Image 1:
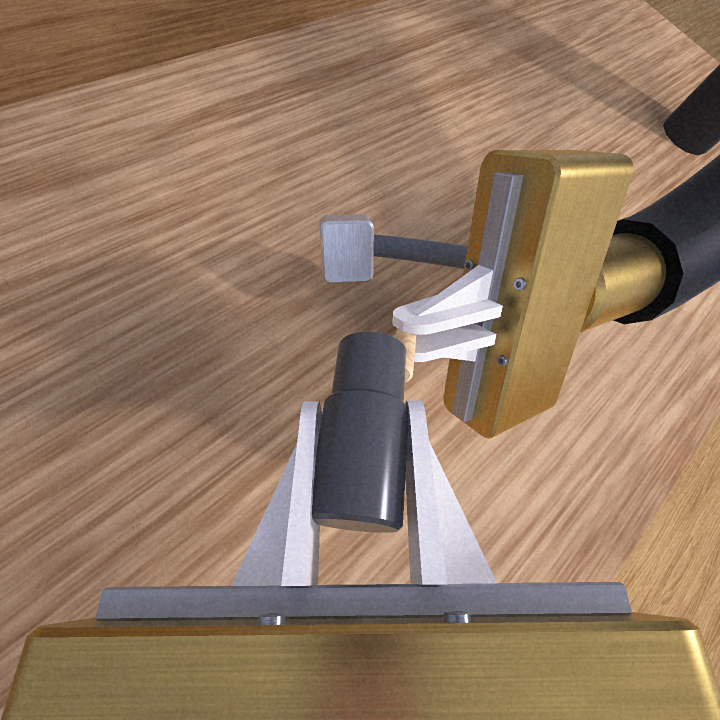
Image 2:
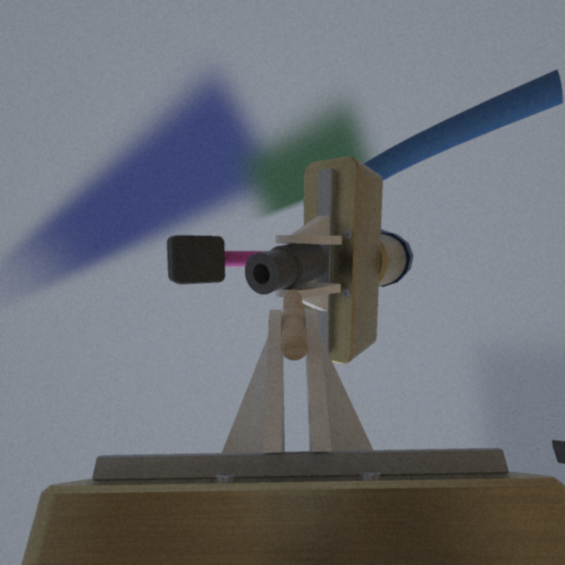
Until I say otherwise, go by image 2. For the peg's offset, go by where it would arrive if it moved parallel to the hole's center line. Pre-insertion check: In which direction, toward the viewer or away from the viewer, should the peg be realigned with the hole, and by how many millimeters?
Away from the viewer, 13.0 mm
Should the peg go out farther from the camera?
Yes
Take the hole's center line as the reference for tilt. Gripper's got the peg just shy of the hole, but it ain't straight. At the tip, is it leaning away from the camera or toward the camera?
Away
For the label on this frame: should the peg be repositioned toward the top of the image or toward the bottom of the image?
Top
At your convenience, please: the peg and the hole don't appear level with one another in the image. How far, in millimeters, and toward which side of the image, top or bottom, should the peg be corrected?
Toward the top, 14.3 mm
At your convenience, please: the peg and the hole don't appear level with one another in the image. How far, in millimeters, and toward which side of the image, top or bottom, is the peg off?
Toward the bottom, 14.3 mm
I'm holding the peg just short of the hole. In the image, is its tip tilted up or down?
Up
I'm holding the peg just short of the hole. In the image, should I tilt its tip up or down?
Down
